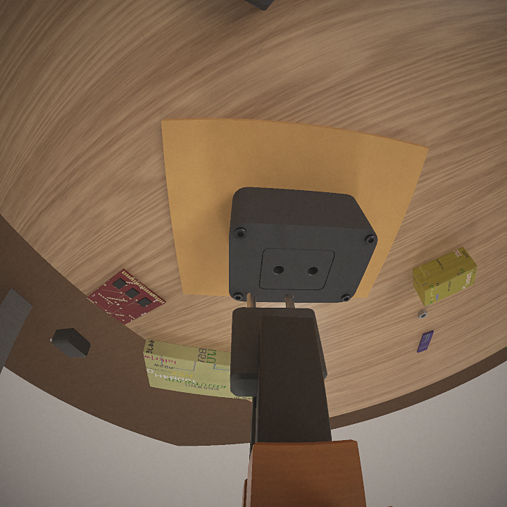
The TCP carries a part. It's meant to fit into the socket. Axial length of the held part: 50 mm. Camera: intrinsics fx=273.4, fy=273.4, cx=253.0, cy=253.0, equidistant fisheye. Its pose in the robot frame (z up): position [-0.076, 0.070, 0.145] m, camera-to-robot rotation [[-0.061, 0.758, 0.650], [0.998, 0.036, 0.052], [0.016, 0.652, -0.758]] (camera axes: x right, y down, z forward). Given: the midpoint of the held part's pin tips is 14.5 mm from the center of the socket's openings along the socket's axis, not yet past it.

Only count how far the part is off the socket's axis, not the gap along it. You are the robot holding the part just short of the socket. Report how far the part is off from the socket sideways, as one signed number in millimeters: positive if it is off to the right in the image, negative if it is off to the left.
-15 mm
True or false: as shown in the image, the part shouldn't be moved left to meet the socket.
True
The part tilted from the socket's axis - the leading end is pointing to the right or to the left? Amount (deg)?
left, 1°
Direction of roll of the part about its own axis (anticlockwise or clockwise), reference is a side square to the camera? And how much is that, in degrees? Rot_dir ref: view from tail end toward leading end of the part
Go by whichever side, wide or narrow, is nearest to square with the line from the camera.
clockwise, 9°
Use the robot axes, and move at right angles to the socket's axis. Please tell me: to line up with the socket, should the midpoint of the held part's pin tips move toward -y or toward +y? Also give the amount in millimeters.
+y, 15 mm
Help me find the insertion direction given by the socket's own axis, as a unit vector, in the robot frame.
[0.00, 0.00, -1.00]
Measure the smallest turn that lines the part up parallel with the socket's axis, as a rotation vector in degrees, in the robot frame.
[0, 2, 0]
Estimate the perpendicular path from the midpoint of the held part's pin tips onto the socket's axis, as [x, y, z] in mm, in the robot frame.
[-3.5, 14.5, 0.0]
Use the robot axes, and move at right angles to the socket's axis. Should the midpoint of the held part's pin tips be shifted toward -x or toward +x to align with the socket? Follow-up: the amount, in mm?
-x, 3 mm
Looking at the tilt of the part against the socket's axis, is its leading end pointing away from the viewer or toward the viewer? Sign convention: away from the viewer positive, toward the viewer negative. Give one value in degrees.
2
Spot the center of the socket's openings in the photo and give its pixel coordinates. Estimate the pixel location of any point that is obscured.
(295, 270)
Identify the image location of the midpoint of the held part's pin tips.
(270, 295)
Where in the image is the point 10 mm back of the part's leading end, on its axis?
(271, 310)
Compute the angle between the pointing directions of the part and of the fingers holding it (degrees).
7°
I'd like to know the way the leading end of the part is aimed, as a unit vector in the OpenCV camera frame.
[-0.02, -0.62, 0.78]
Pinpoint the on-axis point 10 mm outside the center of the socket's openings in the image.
(298, 284)
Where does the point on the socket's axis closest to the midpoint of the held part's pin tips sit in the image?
(299, 291)
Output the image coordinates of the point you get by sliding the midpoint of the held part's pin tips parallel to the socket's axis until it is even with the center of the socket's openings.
(268, 274)
